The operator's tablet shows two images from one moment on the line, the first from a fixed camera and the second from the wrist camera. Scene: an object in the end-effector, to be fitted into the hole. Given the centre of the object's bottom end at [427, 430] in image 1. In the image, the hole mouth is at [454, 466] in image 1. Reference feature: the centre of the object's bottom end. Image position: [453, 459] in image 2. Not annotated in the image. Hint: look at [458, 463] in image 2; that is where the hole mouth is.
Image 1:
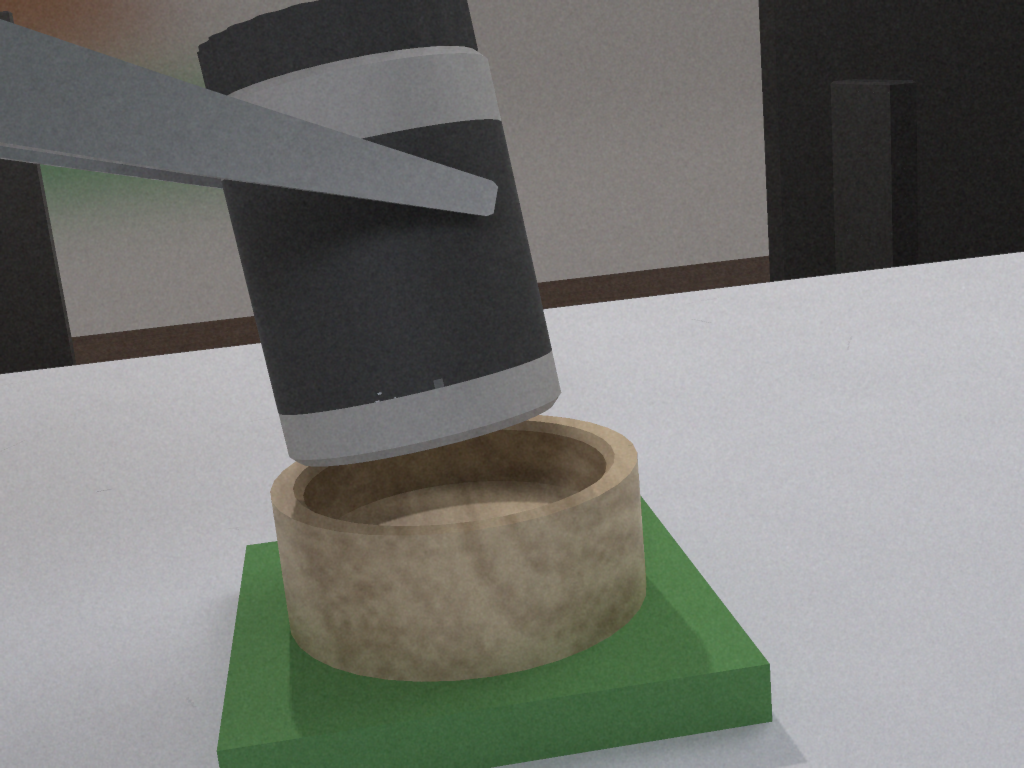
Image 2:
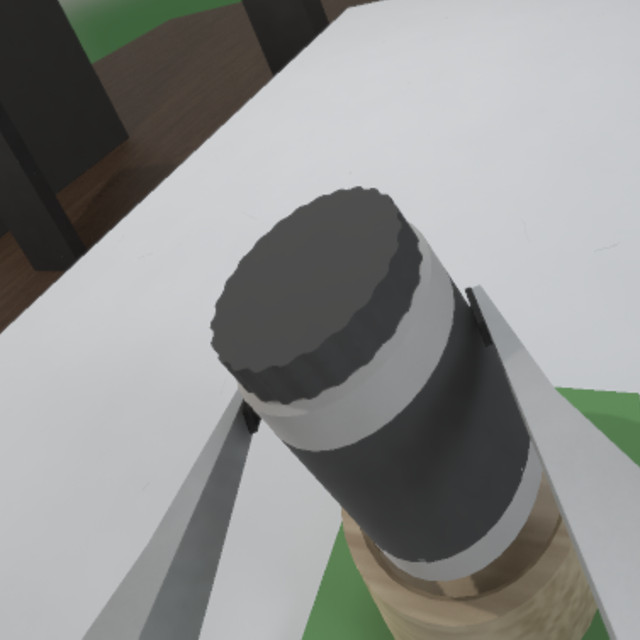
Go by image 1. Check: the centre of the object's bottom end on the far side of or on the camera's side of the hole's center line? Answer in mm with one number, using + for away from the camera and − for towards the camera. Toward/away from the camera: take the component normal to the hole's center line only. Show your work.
Image 1: bottom at [427, 430], hole at [454, 466]
Image 2: bottom at [453, 459], hole at [458, 463]
Let g be the gap along the axis, d the offset away from image 1's camera, and s the offset to the right in image 1
s ≈ -5.1 mm
In image 1 it looks 8.6 mm out along the axis: 0.95 g + 0.31 d = 8.6
In image 2 it looks -1.1 mm across the axis (right is positive): -0.78 d + 0.62 s = -1.1
Solving: g = 9.9 mm, d = -2.6 mm
Final answer: -2.6

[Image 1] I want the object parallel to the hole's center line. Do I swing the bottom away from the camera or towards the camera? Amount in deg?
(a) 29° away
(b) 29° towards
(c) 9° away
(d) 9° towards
c

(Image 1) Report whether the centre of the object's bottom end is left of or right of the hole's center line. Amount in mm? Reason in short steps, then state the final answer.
Bottom at [427, 430], hole at [454, 466]
Gap along the axis ≈ 9.9 mm
Pushed straight in, it lands at [432, 472]
Its miss has a component of 22.5 px left
Scale that way ≈ 4.45 px/mm
Offset = 22.5 / 4.45 = 5.1 mm
Final answer: left, 5.1 mm

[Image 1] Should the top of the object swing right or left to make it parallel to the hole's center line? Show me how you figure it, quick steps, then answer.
Bottom at [427, 430]
50 mm back along its center line: [375, 209]
If it were straight, that would be at [402, 206]
The difference has a component of 27.1 px left
At about 4.66 px/mm, that's 27.1 / 4.66 = 5.8 mm
Its top leans asin(5.8 / 50) = 7° that way, so its bottom points right
Final answer: right
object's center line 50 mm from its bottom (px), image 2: [376, 360]
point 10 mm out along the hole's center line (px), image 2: [449, 442]
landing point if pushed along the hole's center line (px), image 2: [461, 480]
